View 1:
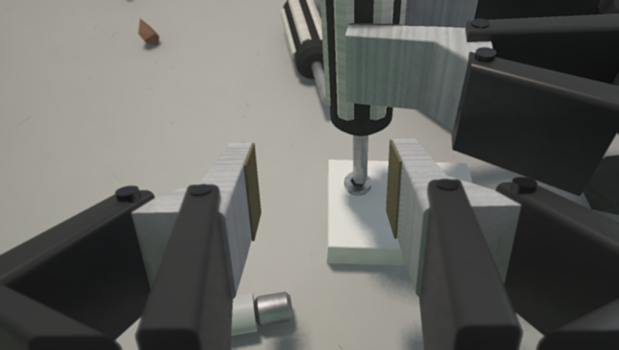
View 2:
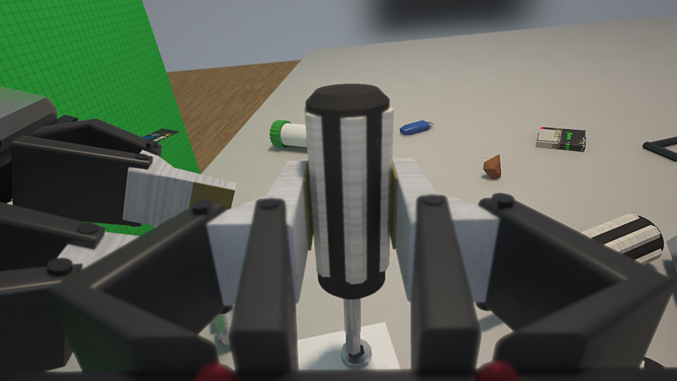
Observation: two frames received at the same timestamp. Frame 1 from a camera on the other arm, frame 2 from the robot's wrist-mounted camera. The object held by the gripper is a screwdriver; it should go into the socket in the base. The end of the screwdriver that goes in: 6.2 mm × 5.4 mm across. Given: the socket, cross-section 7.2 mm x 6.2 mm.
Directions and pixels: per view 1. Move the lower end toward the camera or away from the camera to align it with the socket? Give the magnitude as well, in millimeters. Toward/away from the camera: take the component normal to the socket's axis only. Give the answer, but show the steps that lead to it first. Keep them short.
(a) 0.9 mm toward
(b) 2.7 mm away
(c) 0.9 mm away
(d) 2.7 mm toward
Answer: View 1: lower end at [360, 179], socket at [358, 181]
View 2: lower end at [353, 349], socket at [355, 350]
Let g be the gap along the axis, d the offset away from view 1's camera, and s the offset to the right in view 1
s ≈ 0.8 mm
In view 1 it looks 0.6 mm out along the axis: 0.63 g + 0.78 d = 0.6
In view 2 it looks -1.0 mm across the axis (right is positive): 1.0 d - 0.08 s = -1.0
Solving: g = 2.1 mm, d = -0.9 mm
Final answer: c
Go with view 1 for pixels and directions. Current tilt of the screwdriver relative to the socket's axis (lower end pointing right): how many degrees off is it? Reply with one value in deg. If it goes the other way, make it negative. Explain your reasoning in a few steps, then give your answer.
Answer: Lower end at [360, 179]
50 mm back along its center line: [361, 82]
If it were straight, that would be at [374, 89]
The difference has a component of 13.6 px left
At about 2.87 px/mm, that's 13.6 / 2.87 = 4.7 mm
Its top leans asin(4.7 / 50) = 5° that way, so its lower end points right
Final answer: 5
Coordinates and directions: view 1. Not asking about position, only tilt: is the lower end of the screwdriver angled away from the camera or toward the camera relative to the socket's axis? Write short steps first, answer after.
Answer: Lower end at [360, 179]
50 mm back along its center line: [361, 82]
If it were straight, that would be at [374, 89]
The difference has a component of 6.8 px away from the camera
At about 1.8 px/mm, that's 6.8 / 1.8 = 3.8 mm
Its top leans asin(3.8 / 50) = 4° that way, so its lower end points toward the camera
Final answer: Toward
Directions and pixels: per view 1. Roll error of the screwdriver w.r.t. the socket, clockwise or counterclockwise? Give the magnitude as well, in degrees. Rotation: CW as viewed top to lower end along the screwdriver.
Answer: Clockwise, 10°
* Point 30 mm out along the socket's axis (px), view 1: [365, 132]
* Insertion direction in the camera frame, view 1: [0.00, 0.64, 0.77]
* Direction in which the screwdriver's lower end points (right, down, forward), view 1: [0.08, 0.70, 0.71]
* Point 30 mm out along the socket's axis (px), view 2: [348, 296]
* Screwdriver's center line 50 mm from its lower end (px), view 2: [350, 239]
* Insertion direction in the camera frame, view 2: [0.11, 0.85, 0.51]
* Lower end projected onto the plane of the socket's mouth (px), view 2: [353, 352]
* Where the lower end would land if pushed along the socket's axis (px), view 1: [359, 182]
